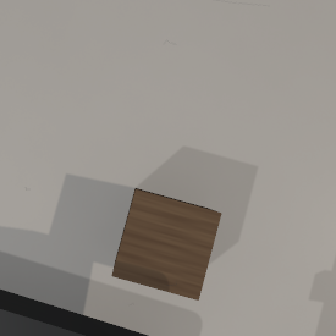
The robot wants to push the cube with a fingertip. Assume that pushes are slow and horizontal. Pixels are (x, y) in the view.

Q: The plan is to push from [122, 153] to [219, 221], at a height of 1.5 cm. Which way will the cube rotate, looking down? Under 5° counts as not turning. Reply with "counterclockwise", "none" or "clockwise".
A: clockwise
